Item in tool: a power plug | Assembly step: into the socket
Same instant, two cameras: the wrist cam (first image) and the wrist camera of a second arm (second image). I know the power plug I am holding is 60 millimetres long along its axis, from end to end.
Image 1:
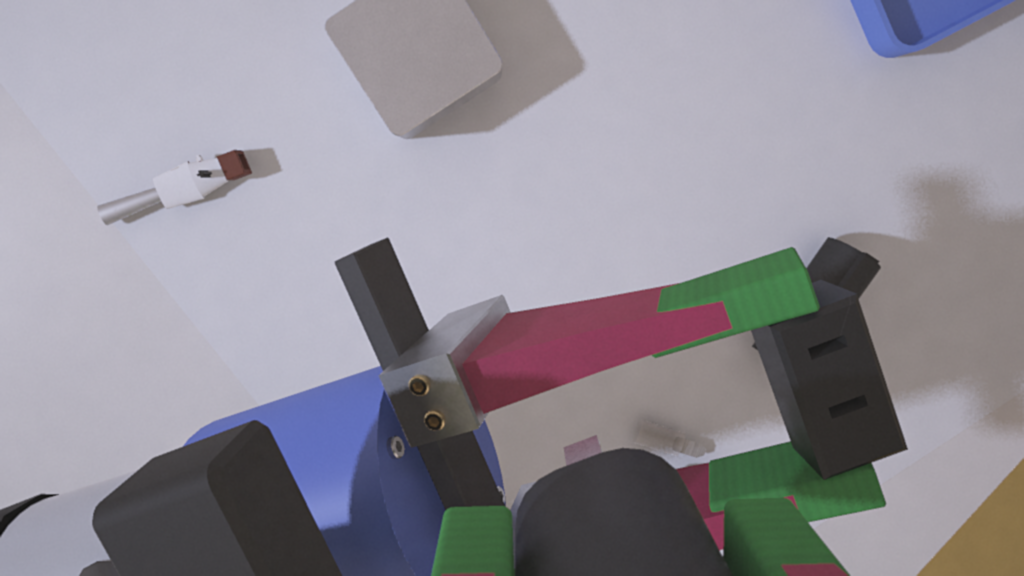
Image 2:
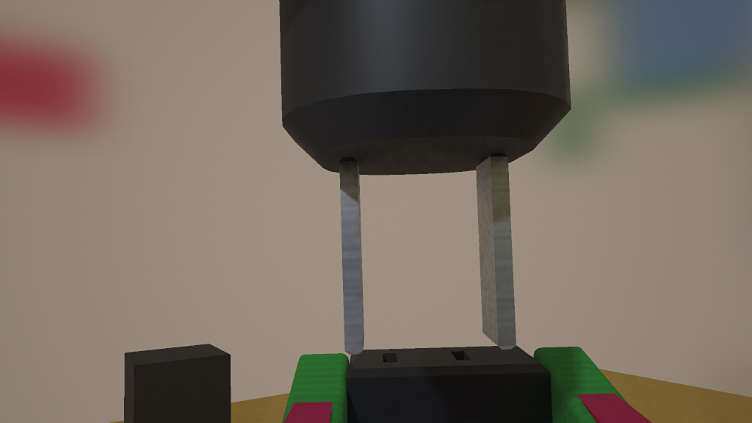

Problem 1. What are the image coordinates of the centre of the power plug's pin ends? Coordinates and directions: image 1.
(594,475)

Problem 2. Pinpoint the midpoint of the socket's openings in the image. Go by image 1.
(838,377)

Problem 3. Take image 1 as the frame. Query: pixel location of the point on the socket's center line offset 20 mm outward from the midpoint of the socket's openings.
(890,412)

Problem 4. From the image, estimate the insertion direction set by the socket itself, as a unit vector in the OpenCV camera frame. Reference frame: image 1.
[0.01, -0.17, 0.99]

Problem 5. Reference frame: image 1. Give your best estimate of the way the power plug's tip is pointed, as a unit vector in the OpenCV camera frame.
[0.01, -0.17, 0.99]

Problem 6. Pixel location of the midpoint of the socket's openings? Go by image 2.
(425,356)

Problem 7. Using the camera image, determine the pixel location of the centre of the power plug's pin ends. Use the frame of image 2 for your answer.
(427,345)

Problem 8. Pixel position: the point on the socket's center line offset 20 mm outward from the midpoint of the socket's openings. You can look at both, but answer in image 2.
(421,245)

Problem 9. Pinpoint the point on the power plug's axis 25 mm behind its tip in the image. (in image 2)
(416,66)

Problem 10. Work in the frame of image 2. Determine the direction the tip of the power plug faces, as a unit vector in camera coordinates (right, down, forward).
[0.03, 1.00, -0.05]

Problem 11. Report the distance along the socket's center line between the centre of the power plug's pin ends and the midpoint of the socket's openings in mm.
12.0 mm

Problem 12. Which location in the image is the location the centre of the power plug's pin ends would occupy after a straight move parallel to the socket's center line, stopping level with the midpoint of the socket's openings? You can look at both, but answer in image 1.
(587,449)

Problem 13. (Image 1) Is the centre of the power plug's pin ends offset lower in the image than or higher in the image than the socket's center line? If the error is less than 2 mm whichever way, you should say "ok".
Lower

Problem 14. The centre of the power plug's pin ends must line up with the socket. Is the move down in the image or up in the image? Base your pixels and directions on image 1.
Up

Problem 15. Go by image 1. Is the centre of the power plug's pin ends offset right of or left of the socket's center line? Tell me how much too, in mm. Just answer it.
Left, 47.6 mm

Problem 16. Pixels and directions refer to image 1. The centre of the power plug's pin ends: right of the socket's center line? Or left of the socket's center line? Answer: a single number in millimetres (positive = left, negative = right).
47.6
